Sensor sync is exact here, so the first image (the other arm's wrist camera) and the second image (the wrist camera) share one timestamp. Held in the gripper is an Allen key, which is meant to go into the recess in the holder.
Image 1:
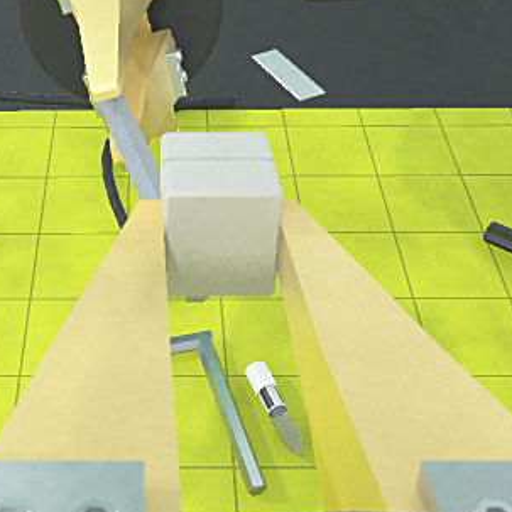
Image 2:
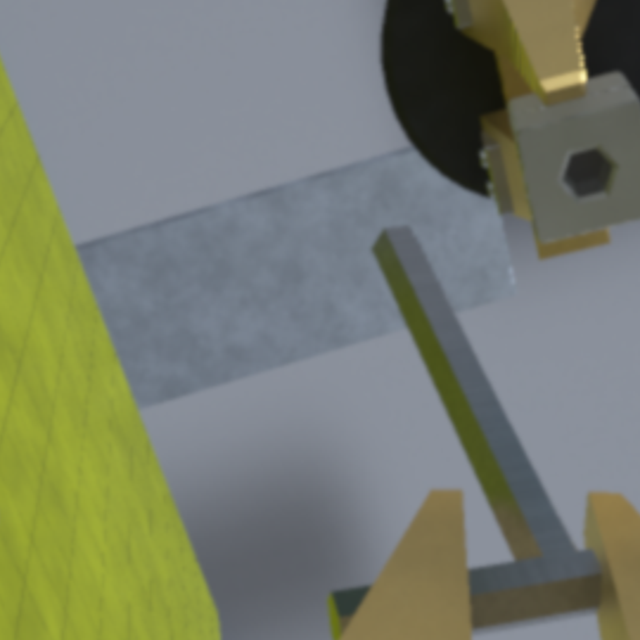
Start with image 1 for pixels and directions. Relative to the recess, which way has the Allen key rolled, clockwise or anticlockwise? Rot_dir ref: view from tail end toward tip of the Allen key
Clockwise
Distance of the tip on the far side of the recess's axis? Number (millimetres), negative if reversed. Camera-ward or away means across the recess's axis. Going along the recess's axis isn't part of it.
33.4
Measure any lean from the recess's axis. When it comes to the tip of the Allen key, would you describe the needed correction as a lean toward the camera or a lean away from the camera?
Toward
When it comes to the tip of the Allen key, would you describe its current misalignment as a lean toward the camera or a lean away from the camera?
Away
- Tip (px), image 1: (200, 292)
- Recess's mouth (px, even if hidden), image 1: (211, 182)
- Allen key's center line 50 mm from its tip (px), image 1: (137, 158)
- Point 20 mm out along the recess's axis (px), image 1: (205, 138)
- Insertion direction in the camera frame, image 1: [0.00, 0.51, -0.86]
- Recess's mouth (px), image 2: (588, 174)
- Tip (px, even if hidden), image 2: (395, 244)
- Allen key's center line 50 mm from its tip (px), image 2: (485, 430)
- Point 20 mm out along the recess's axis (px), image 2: (602, 208)
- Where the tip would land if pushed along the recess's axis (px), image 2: (396, 224)
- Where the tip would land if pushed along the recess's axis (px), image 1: (203, 321)
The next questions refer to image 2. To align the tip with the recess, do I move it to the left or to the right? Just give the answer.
Right
